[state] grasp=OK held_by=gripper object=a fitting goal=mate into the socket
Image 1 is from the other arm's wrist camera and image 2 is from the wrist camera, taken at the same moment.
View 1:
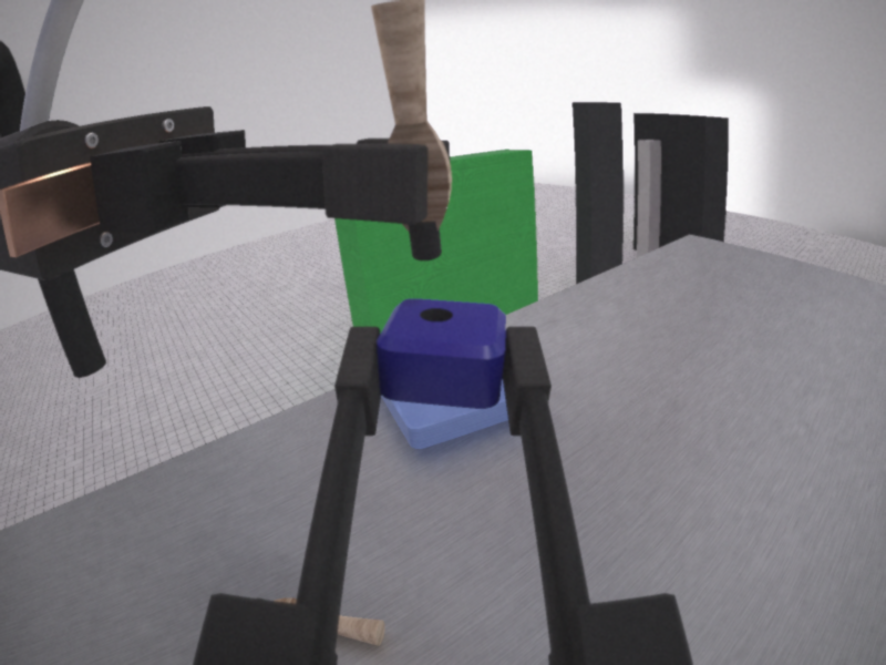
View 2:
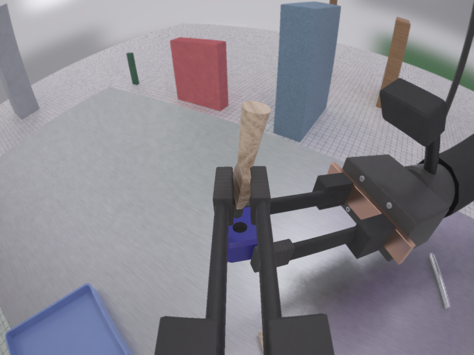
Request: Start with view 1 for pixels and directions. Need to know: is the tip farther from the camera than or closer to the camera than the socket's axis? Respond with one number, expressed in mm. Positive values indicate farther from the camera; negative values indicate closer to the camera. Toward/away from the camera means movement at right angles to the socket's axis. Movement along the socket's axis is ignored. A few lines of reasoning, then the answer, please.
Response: View 1: tip at (426, 254), socket at (436, 314)
View 2: tip at (235, 213), socket at (239, 227)
Let g be the gap along the axis, d the offset away from view 1's camera, and s the offset to the right in view 1
s ≈ -2.5 mm
In view 1 it looks 14.9 mm out along the axis: 0.91 g + 0.42 d = 14.9
In view 2 it looks -2.0 mm across the axis (right is positive): -0.95 d - 0.33 s = -2.0
Solving: g = 15.0 mm, d = 3.0 mm
Final answer: +3.0
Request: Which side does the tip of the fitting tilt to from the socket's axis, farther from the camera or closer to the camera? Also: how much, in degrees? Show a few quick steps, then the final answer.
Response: If it were straight, the fitting would be seen about 72° from end-on
It's seen about 65° from end-on
Its back end leans 72 - 65 = 7° closer to the camera, so its tip points farther from the camera
Final answer: Farther, 7°
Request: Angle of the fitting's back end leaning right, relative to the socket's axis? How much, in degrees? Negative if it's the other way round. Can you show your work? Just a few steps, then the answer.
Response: Tip at (426, 254)
50 mm back along its center line: (403, 48)
If it were straight, that would be at (429, 48)
The difference has a component of 25.5 px left
At about 4.57 px/mm, that's 25.5 / 4.57 = 5.6 mm
Its back end leans asin(5.6 / 50) = 6° that way, so its tip points right
Final answer: -6
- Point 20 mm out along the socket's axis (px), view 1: (437, 238)
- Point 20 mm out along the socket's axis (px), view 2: (239, 201)
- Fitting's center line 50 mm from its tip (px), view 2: (251, 130)
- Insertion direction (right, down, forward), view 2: [0.03, 0.80, 0.60]
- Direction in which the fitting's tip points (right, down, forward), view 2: [-0.13, 0.75, 0.64]
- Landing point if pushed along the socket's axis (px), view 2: (236, 231)
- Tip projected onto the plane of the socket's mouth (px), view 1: (426, 309)
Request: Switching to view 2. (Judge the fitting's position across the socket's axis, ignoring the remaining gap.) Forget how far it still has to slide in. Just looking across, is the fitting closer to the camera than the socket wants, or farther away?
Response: closer
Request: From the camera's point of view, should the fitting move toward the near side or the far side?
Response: Toward the far side.
